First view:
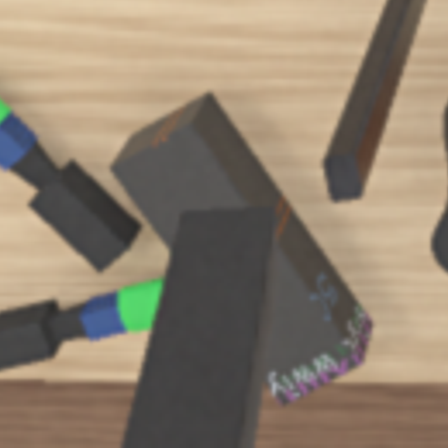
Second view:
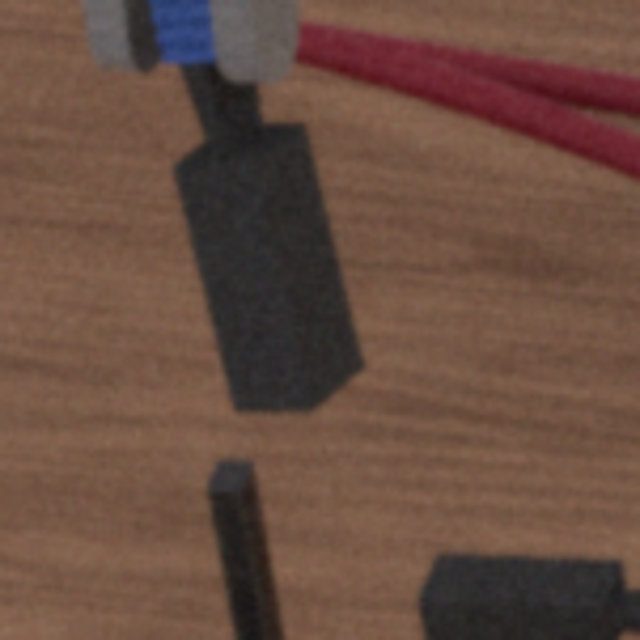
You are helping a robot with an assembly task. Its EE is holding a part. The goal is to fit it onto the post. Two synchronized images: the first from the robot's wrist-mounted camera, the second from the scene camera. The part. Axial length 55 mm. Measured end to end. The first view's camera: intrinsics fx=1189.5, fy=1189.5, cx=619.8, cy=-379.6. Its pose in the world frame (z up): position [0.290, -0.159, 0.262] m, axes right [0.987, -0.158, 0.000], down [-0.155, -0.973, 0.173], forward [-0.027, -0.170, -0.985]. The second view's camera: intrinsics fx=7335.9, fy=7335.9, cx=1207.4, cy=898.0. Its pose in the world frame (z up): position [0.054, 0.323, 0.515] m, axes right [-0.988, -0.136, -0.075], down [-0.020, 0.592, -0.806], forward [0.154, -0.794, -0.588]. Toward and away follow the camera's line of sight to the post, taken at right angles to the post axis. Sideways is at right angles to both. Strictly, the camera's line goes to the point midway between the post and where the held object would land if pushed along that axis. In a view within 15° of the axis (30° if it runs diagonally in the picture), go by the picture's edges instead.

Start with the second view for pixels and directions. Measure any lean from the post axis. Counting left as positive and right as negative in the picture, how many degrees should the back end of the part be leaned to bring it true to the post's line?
-3.8°
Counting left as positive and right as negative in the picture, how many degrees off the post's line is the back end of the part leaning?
3.8°
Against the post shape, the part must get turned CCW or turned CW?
CCW
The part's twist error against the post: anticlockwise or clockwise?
The twist error is clockwise.
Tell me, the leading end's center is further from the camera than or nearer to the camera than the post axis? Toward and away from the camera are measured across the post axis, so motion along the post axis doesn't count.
nearer
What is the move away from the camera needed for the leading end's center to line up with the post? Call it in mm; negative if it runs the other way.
3.4
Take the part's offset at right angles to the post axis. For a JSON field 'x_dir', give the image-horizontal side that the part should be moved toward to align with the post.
left
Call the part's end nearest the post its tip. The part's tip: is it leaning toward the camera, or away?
toward
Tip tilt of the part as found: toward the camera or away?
As found, the tip is tilted 11.3° toward the camera.
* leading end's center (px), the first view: (229, 250)
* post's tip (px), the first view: (342, 178)
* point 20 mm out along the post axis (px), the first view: (289, 325)
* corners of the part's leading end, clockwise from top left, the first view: (179, 208), (277, 203), (278, 291), (182, 297)
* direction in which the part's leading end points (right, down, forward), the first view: [-0.15, -0.31, 0.94]
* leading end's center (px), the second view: (300, 391)
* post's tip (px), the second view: (229, 475)
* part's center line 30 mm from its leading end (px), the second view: (224, 86)
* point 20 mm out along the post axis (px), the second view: (196, 292)
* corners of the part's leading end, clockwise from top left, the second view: (231, 414), (286, 368), (367, 367), (314, 413)
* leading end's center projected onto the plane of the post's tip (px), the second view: (315, 480)
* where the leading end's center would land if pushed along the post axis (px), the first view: (260, 184)
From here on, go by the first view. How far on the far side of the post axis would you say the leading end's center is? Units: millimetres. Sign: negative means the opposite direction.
3.9
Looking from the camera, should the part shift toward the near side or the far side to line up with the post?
Near side
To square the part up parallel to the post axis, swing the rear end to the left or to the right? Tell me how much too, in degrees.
left, 11.2°
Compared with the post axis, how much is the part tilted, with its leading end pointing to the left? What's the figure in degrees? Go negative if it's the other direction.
11.2
